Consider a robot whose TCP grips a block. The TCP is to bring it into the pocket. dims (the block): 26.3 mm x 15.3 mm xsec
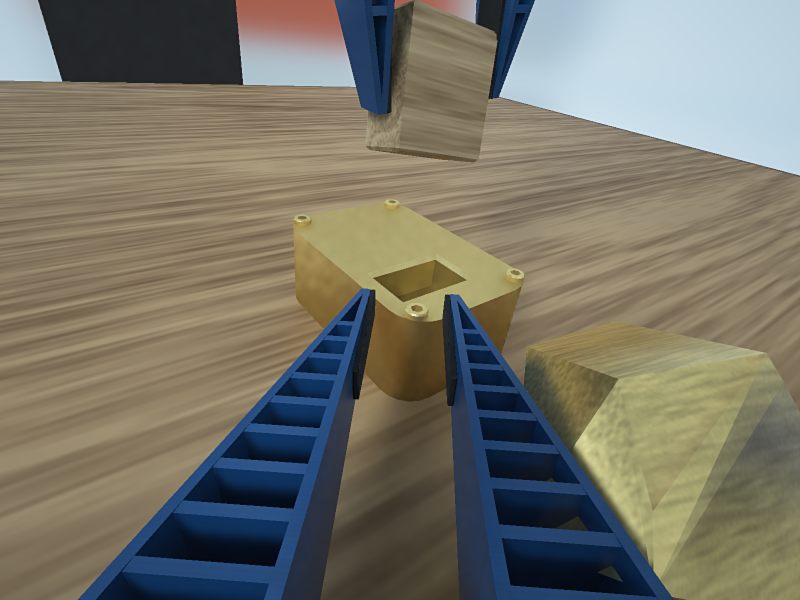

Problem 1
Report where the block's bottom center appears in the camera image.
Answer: [422, 156]
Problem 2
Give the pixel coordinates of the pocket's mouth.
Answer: [421, 275]
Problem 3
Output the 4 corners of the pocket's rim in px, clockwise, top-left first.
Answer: [373, 274], [436, 256], [468, 276], [403, 298]
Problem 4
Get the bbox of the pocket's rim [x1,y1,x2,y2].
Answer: [373, 256, 468, 298]
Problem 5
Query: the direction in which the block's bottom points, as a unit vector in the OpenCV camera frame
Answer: [-0.11, 0.95, 0.30]
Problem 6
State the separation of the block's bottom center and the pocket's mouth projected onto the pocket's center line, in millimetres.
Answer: 39 mm
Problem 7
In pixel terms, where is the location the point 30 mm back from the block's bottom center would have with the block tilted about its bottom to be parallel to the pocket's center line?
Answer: [439, 21]
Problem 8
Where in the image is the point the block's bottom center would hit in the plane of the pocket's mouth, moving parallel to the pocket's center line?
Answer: [406, 281]
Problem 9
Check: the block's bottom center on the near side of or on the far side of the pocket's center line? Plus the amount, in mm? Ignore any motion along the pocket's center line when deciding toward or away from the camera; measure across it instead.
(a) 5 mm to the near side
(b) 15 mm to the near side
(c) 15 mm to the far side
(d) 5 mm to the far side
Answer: a
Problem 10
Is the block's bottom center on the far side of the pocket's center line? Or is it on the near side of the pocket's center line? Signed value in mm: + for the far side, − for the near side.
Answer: -5
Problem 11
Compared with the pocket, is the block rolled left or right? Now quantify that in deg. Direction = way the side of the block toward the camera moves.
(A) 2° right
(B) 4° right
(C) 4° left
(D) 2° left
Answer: C
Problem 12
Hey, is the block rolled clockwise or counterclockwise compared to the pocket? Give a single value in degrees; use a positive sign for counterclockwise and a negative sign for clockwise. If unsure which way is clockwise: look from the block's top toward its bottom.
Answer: -4
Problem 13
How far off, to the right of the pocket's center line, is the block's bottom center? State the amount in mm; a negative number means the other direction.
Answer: -4
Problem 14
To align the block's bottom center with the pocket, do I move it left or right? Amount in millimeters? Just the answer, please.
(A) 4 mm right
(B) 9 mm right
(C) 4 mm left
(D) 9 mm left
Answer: A
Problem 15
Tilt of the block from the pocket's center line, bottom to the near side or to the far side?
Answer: Near side
